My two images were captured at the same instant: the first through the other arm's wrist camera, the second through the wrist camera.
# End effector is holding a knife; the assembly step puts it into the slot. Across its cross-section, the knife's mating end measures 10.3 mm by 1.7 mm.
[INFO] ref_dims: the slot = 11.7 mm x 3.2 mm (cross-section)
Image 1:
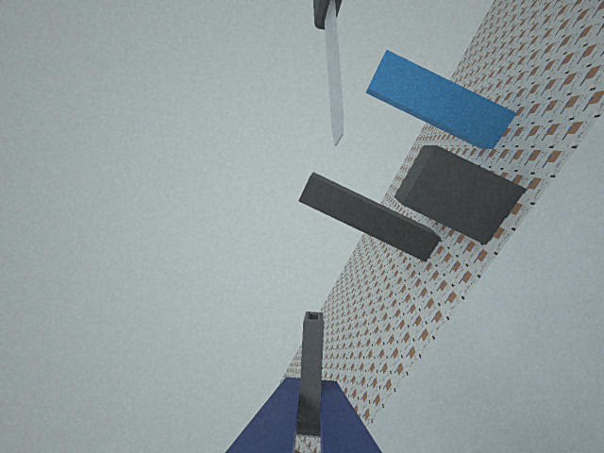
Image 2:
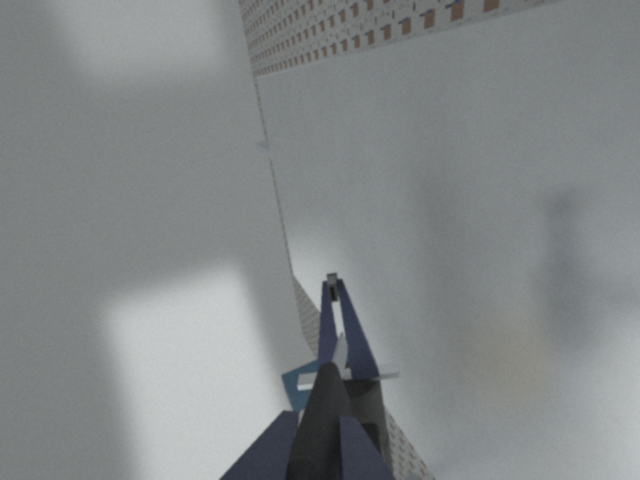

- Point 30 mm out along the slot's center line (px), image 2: (332, 304)
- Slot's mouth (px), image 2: (332, 293)
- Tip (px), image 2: (344, 338)

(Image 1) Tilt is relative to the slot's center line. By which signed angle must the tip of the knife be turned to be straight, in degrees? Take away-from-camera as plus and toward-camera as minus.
+4°

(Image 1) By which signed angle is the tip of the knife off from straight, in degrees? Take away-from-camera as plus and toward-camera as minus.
-4°

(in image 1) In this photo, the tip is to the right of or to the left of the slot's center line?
Right
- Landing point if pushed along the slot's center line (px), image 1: (331, 323)
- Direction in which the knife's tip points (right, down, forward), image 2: [0.16, -0.05, 0.99]

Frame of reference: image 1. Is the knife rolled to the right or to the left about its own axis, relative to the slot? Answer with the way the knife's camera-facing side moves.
Right
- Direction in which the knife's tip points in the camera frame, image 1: [0.04, 0.98, -0.18]
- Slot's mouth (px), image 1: (314, 315)
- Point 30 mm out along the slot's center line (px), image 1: (317, 238)

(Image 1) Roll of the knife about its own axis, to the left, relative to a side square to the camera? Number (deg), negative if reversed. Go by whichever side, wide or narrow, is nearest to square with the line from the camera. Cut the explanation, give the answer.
-18
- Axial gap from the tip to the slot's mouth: 66 mm

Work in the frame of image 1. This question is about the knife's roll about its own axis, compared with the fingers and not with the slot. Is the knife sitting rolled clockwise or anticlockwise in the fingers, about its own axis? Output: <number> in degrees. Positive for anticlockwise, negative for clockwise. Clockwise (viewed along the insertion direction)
25
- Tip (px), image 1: (338, 140)

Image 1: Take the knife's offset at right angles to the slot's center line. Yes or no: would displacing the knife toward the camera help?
No

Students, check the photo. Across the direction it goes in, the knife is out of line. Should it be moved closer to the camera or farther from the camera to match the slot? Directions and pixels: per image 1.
Farther
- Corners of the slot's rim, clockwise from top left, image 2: (329, 286), (333, 286), (335, 299), (331, 300)

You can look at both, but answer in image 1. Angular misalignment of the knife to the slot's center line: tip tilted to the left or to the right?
Right
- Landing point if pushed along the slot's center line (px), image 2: (341, 305)
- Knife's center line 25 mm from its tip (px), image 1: (334, 80)
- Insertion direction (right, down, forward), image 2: [0.05, -0.10, 0.99]
